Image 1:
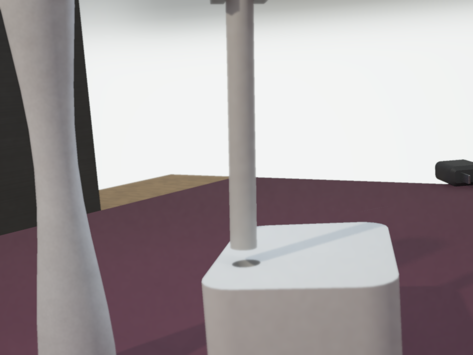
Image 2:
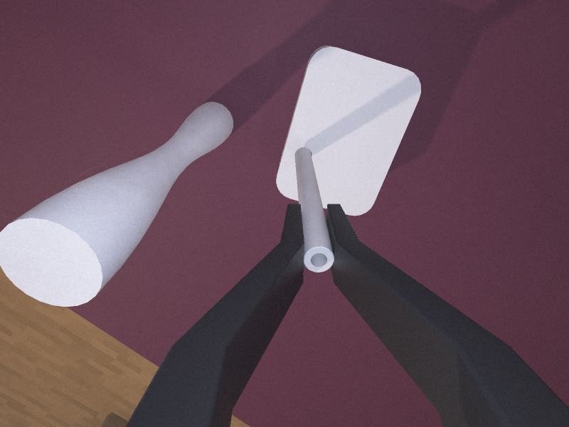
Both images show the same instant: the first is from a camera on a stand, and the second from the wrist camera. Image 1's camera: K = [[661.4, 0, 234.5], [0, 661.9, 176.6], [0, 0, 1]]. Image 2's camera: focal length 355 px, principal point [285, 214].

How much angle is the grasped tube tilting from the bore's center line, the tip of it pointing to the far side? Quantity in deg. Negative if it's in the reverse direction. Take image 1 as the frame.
0

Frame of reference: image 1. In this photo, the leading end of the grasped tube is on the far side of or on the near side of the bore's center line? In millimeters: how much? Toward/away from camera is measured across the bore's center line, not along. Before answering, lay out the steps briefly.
Image 1: tip at [243, 247], bore at [246, 263]
Image 2: tip at [302, 155], bore at [303, 155]
Let g be the gap along the axis, d the offset away from image 1's camera, and s the offset to the right in image 1
s ≈ -0.4 mm
In image 1 it looks 4.9 mm out along the axis: 0.96 g + 0.27 d = 4.9
In image 2 it looks 0.0 mm out along the axis: 0.29 g - 0.95 d + 0.07 s = 0.0
Solving: g = 4.7 mm, d = 1.4 mm
Final answer: 1.4 mm to the far side

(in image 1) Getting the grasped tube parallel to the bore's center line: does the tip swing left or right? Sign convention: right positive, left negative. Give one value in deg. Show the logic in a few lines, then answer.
Tip at [243, 247]
50 mm back along its center line: [240, 79]
If it were straight, that would be at [231, 80]
The difference has a component of 9.9 px right
At about 3.43 px/mm, that's 9.9 / 3.43 = 2.9 mm
Its rear end leans asin(2.9 / 50) = 3° that way, so its tip points left
Final answer: 3
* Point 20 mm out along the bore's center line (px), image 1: [241, 198]
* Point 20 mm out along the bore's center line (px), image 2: [303, 168]
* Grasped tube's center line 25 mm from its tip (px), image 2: [305, 172]
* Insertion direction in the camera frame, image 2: [0.06, -0.44, 0.90]
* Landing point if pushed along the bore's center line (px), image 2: [303, 152]
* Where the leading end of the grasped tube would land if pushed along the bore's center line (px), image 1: [244, 262]

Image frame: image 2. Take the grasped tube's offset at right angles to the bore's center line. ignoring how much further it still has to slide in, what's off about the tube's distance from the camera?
it's too close

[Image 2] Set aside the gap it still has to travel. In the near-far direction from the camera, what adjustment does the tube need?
Move it farther from the camera.
